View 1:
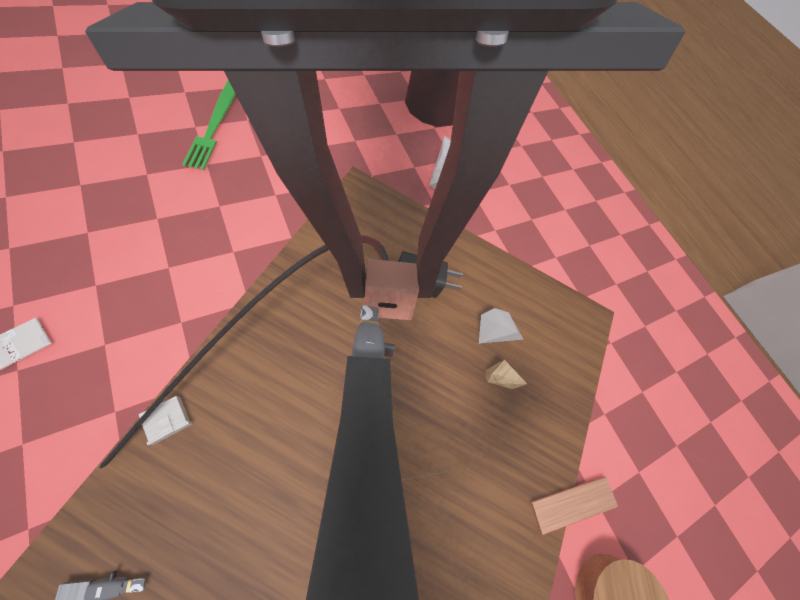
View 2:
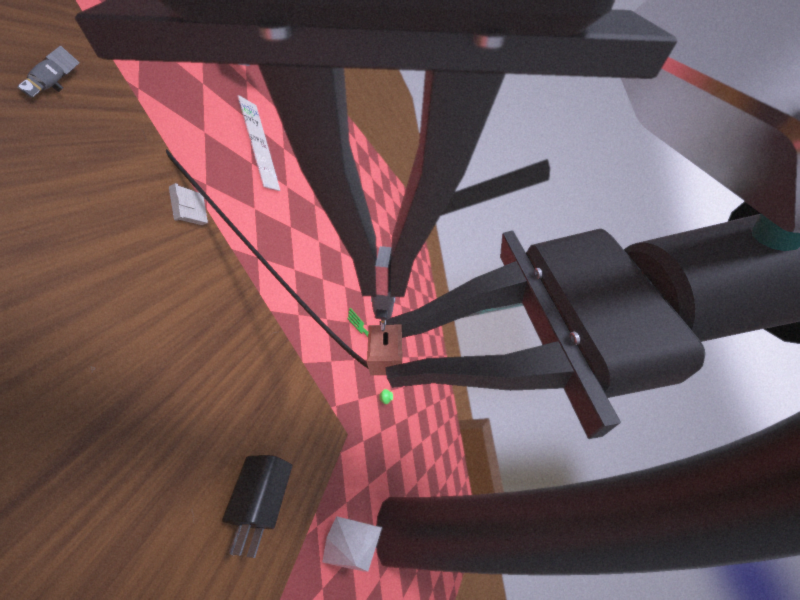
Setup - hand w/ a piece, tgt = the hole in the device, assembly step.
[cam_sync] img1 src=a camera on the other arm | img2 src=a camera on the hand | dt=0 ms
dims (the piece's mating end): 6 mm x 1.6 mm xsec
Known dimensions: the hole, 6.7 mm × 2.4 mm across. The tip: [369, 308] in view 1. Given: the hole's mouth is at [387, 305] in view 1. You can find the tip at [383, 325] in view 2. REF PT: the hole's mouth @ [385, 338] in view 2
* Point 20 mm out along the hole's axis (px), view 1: [387, 353]
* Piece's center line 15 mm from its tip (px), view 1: [368, 340]
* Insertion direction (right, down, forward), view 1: [-0.02, -0.71, 0.71]
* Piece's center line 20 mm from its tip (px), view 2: [383, 298]
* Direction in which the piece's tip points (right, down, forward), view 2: [-0.03, 0.59, 0.81]
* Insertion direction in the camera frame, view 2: [0.04, 0.59, 0.81]
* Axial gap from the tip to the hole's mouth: 0.10 cm
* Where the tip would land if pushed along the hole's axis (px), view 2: [383, 327]
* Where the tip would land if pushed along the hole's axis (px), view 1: [370, 306]
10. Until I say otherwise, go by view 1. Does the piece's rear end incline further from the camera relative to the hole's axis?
No
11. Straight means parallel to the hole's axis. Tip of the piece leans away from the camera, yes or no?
Yes
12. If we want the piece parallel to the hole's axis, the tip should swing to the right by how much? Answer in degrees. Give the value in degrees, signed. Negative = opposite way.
0.2
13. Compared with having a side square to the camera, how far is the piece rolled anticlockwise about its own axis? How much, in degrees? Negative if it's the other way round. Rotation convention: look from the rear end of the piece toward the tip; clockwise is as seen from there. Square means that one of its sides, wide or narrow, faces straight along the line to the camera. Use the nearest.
-9.8
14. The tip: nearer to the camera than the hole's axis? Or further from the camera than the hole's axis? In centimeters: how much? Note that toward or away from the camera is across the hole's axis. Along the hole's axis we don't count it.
Further, 0.05 cm
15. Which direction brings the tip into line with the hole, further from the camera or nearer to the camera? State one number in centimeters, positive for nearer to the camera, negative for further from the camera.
0.05
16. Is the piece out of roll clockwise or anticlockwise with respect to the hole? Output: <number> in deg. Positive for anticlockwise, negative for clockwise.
-6.9
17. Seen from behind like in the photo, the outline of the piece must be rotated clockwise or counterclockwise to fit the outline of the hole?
counterclockwise
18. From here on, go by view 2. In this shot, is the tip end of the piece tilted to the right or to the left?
It's tilted to the left.
